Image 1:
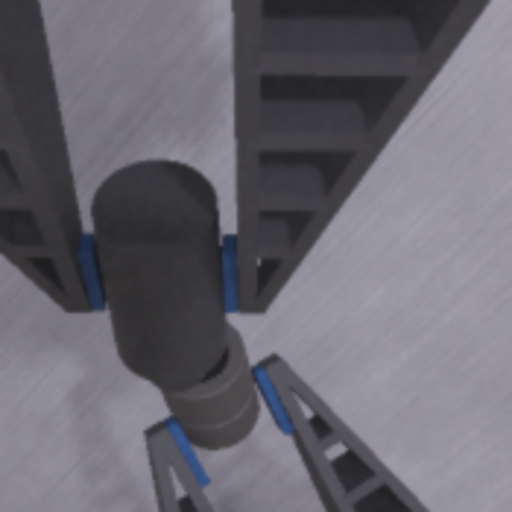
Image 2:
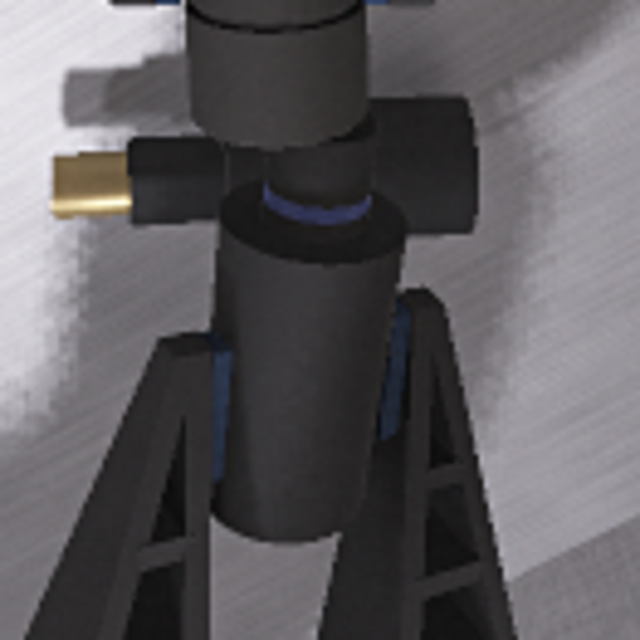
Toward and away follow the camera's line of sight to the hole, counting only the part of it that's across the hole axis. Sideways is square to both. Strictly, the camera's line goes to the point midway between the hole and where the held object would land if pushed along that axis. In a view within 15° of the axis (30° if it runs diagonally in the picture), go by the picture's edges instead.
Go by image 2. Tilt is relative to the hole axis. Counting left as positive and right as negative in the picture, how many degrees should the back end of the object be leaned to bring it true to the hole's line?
-8°
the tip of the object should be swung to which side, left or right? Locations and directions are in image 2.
left
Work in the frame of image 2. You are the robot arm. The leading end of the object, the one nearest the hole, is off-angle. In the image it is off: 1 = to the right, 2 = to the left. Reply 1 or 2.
1
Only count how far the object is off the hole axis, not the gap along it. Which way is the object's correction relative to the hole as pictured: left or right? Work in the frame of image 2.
Left
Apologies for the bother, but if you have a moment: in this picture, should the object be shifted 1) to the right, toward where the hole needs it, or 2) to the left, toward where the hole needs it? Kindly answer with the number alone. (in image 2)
2
